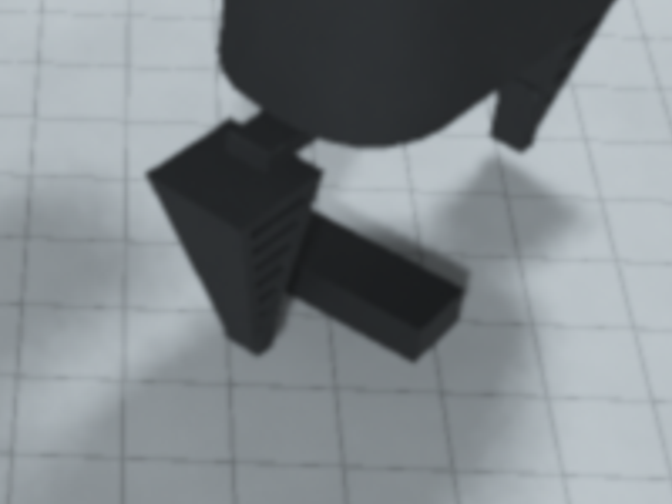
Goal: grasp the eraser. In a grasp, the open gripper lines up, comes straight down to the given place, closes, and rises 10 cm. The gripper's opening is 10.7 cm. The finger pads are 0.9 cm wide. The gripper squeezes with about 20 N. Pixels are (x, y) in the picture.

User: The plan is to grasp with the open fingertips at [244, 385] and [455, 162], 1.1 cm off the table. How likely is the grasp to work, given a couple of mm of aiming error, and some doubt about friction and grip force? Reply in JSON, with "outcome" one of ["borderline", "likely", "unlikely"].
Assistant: {"outcome": "borderline"}
